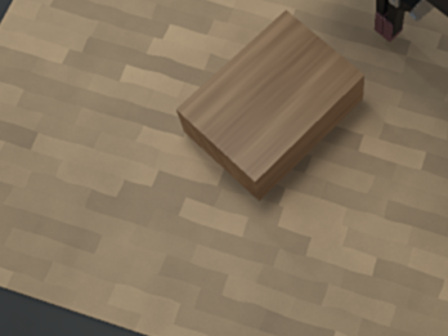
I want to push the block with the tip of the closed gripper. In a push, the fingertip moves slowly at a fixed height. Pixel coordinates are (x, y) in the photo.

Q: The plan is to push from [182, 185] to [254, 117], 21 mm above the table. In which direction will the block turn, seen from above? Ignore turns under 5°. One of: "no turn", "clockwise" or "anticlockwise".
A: no turn
